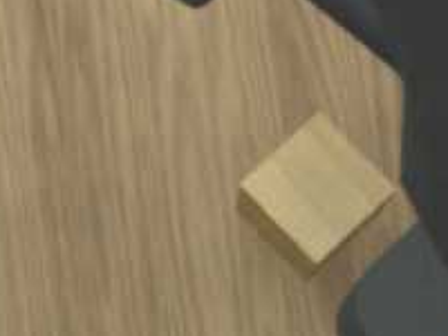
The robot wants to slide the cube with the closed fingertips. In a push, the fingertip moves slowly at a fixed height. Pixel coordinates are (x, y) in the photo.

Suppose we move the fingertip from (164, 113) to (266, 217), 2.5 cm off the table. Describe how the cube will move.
It slides, and turns counterclockwise by about 25° (seen from above).
